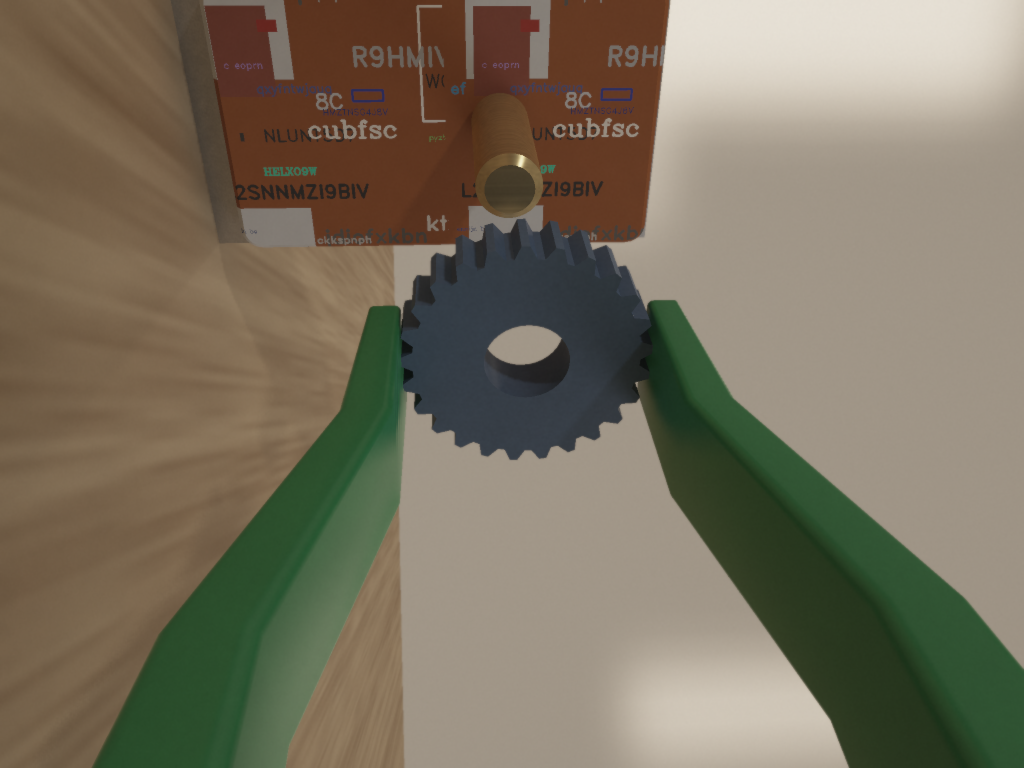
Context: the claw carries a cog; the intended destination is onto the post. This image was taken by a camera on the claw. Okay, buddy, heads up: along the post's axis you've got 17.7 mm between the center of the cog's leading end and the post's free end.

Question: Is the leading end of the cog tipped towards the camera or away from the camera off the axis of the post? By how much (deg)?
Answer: 0°

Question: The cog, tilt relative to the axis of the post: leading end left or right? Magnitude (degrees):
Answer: 0°

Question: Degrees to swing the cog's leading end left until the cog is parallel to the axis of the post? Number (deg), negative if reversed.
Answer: 0

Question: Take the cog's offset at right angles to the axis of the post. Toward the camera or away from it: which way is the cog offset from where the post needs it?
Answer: Away

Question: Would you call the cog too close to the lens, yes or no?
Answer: No

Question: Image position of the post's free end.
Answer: [509, 189]

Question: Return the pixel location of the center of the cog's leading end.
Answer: [522, 330]

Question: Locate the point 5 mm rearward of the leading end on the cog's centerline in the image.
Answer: [524, 346]

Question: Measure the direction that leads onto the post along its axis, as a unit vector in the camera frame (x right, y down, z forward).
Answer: [-0.06, -0.57, 0.82]

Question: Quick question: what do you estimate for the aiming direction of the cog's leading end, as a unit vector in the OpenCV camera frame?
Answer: [-0.06, -0.57, 0.82]

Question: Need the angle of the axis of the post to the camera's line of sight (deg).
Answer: 22

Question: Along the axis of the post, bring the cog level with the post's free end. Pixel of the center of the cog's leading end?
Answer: [516, 280]

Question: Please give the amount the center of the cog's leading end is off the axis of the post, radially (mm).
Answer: 17.8
